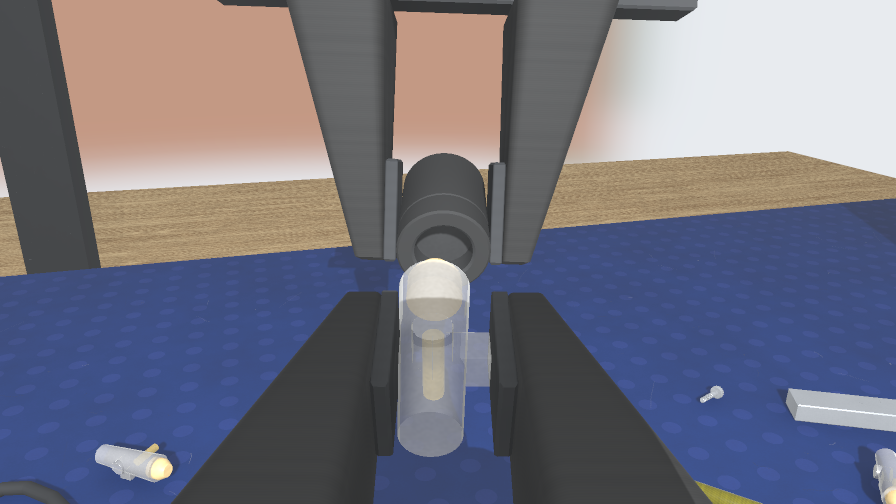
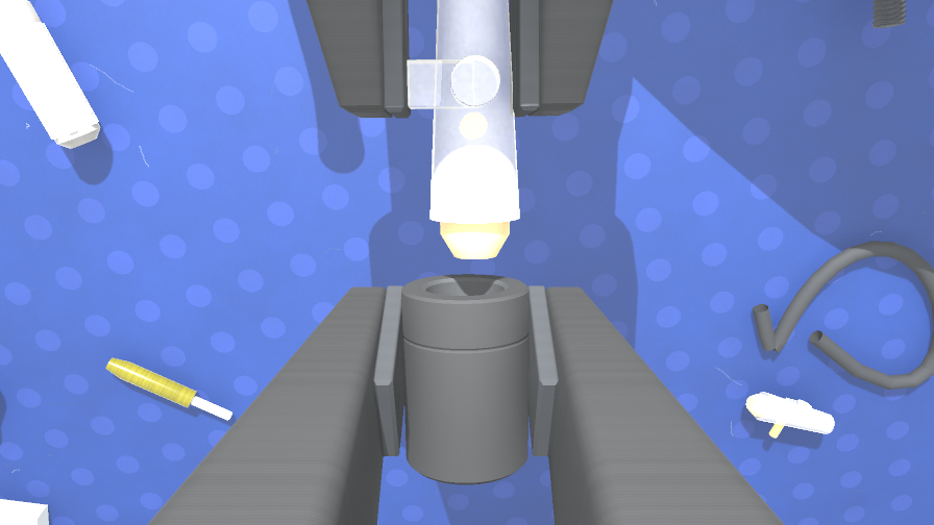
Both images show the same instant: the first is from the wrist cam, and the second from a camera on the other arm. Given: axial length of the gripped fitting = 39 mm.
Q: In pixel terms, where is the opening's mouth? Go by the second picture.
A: (465, 286)
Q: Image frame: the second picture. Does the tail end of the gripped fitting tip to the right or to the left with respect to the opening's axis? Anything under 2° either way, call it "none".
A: none
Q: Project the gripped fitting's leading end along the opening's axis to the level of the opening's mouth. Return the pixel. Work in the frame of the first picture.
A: (435, 259)
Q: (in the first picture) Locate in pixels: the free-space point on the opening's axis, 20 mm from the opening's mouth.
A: (442, 320)
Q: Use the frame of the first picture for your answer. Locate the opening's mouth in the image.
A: (443, 252)
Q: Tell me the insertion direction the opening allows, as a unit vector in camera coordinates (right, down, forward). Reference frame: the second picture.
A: [0.01, 0.98, 0.18]
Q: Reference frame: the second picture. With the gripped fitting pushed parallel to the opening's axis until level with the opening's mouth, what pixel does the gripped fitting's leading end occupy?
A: (475, 283)
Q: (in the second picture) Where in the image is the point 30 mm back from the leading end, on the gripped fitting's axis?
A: (473, 35)
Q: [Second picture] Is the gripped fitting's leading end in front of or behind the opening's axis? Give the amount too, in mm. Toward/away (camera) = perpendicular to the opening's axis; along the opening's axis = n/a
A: Behind, 1.5 mm
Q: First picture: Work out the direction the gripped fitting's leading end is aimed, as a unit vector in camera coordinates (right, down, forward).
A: [0.00, -0.55, 0.84]
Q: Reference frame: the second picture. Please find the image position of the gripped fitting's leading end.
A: (475, 255)
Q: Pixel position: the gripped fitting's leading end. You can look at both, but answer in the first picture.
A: (435, 271)
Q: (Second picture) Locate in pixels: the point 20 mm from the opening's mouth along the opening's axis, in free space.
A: (463, 142)
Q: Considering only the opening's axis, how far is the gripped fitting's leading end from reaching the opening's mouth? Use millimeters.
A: 4.1 mm
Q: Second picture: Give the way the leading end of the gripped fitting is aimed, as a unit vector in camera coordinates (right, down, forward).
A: [0.01, 0.98, 0.18]
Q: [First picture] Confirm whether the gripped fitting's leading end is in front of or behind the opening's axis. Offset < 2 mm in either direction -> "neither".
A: neither
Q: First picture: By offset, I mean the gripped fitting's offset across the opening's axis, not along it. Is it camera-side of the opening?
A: No.
